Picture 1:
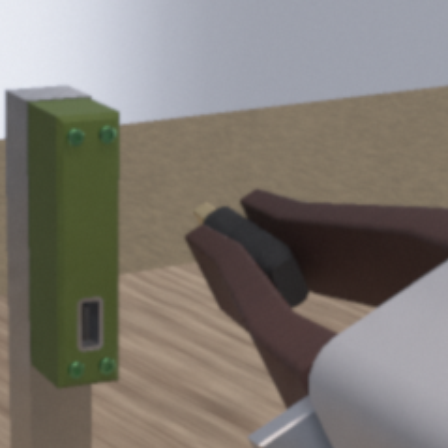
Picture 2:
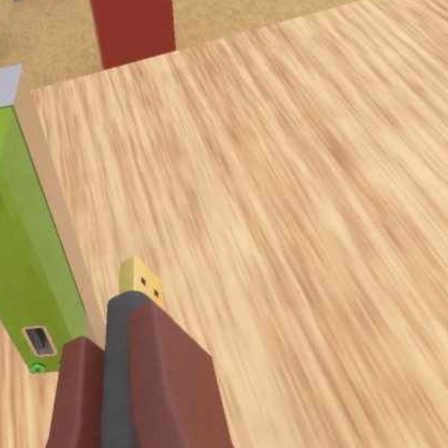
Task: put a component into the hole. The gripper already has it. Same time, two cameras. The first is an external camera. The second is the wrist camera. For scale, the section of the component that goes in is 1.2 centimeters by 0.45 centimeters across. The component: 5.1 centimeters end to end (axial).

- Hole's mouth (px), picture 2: (40, 341)
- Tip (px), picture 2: (142, 272)
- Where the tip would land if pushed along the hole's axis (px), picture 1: (205, 222)
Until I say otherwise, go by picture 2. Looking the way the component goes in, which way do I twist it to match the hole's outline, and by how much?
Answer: Clockwise, 27.3°
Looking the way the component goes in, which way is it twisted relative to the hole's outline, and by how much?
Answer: Counterclockwise, 27.3°
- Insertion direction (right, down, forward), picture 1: [-0.36, -0.30, 0.89]
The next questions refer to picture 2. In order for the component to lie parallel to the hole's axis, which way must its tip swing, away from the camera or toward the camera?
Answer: Away
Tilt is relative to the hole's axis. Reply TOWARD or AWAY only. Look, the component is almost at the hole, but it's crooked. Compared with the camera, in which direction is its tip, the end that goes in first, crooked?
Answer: TOWARD
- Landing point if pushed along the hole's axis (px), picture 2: (141, 266)
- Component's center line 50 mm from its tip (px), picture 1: (288, 282)
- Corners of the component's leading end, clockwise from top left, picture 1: (192, 210), (206, 201), (223, 238), (209, 246)
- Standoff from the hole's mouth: 1.9 mm
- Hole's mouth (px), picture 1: (90, 324)
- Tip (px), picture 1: (208, 224)
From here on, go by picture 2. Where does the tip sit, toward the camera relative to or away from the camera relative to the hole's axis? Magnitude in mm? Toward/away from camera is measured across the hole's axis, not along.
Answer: Toward, 32.5 mm
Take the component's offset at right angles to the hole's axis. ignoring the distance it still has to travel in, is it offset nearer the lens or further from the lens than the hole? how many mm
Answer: nearer the lens, 32.5 mm
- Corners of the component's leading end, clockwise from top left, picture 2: (119, 262), (135, 254), (163, 282), (148, 289)
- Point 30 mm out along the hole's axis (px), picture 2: (29, 434)
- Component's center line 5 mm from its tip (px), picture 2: (141, 288)
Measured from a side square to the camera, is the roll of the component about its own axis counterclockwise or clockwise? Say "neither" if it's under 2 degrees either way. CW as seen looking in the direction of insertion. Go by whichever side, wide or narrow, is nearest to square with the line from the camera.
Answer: Counterclockwise
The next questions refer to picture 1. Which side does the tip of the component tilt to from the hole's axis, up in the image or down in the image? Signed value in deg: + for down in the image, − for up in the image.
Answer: -3.0
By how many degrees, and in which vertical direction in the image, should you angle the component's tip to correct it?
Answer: 3.0° down
